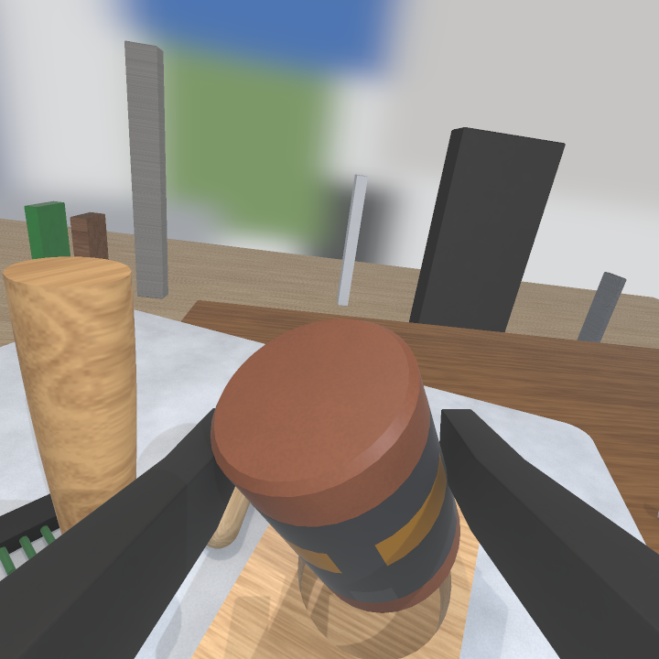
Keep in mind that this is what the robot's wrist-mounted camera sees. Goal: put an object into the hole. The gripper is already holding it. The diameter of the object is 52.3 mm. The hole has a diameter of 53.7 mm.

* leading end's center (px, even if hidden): x=382, y=525
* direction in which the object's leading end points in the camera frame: [0.31, 0.74, 0.59]
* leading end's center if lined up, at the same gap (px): x=376, y=548
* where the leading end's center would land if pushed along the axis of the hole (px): x=380, y=542
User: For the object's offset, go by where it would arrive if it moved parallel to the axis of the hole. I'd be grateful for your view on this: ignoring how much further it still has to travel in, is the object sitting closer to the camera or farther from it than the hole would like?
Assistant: farther
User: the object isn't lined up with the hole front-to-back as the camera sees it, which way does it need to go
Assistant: forward, toward the camera
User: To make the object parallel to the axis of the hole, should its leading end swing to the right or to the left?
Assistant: left
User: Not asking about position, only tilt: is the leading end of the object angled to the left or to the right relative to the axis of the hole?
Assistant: right
